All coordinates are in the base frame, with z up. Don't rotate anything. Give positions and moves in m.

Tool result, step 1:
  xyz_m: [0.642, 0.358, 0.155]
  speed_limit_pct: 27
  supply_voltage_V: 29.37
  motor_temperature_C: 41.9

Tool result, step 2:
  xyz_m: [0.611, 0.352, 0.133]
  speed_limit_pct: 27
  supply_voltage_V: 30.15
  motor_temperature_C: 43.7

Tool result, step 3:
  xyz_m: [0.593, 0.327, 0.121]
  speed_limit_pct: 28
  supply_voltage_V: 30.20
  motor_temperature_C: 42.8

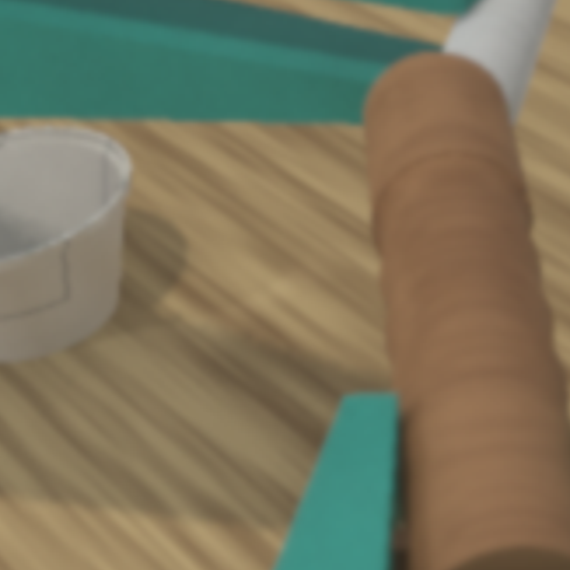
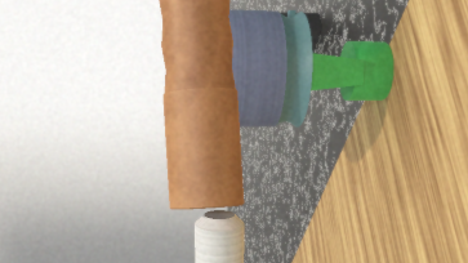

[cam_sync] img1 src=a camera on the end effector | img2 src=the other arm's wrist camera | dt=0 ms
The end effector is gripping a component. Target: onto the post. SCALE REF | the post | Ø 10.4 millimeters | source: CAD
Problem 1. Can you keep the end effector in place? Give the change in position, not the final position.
[0.000, 0.000, 0.000]

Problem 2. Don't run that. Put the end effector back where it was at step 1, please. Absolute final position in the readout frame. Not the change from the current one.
[0.642, 0.358, 0.155]
